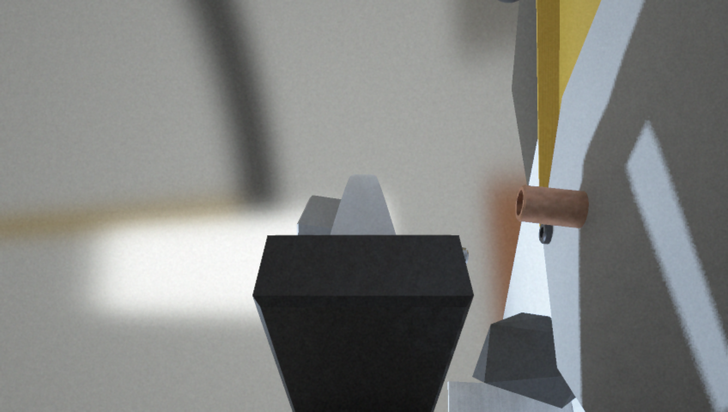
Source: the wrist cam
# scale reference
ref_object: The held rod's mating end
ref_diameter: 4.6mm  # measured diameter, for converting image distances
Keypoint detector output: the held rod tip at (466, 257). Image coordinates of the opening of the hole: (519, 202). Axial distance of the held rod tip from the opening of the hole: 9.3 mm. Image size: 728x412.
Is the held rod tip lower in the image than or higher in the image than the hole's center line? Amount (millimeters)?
lower, 14.4 mm
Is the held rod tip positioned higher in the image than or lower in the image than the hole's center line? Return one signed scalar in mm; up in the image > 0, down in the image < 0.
-14.4
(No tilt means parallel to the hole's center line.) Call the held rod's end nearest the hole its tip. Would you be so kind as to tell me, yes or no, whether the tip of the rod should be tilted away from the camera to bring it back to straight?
No
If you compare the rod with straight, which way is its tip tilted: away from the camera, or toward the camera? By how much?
Away from the camera, 7.3 degrees
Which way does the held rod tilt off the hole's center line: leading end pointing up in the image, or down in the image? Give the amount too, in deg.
down, 1.3 deg
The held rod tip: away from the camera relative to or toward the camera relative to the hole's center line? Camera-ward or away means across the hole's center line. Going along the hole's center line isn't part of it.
away
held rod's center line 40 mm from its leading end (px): (310, 233)
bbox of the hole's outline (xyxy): [516, 190, 523, 215]
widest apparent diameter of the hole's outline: 26 px
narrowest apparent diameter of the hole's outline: 6 px
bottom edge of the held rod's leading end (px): (465, 263)
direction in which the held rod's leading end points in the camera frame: [0.99, 0.14, -0.04]
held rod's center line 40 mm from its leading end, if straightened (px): (314, 236)
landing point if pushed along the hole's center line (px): (505, 262)
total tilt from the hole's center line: 7.5 deg
